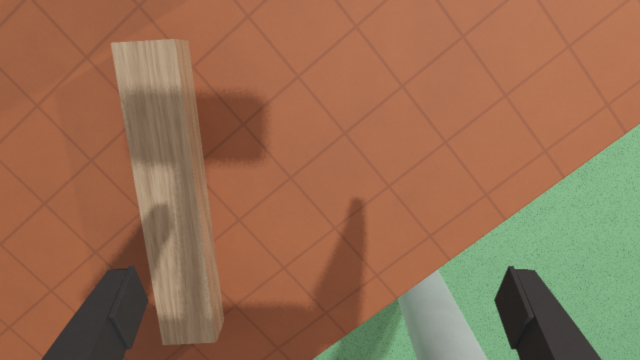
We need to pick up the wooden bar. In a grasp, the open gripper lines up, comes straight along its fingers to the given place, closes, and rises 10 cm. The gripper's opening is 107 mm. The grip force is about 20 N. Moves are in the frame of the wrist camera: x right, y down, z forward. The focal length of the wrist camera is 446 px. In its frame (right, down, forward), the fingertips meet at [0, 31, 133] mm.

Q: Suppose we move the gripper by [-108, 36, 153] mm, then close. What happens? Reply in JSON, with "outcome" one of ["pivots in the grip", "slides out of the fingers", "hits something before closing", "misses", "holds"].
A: {"outcome": "holds"}

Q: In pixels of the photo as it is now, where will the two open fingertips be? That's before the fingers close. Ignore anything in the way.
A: [70, 283] and [236, 283]
